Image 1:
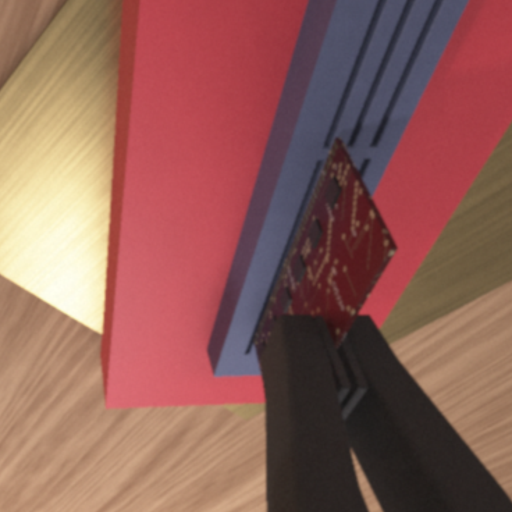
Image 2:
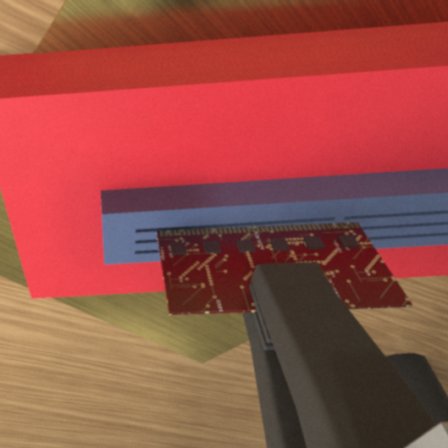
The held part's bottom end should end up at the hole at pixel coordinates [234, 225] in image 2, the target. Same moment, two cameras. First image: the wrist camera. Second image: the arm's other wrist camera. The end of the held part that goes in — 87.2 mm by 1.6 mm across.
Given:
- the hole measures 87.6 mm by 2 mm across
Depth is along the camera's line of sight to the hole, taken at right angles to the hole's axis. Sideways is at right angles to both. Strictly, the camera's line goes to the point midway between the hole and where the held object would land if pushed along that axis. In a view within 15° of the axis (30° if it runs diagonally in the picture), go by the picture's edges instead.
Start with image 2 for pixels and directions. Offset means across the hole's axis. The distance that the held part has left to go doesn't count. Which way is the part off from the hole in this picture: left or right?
right

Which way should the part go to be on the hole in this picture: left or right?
left

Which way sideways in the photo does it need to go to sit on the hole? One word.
left

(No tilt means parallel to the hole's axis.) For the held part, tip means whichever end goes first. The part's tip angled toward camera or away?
away

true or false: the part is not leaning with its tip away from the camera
false

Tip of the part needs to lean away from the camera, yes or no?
No

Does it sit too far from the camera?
Yes.
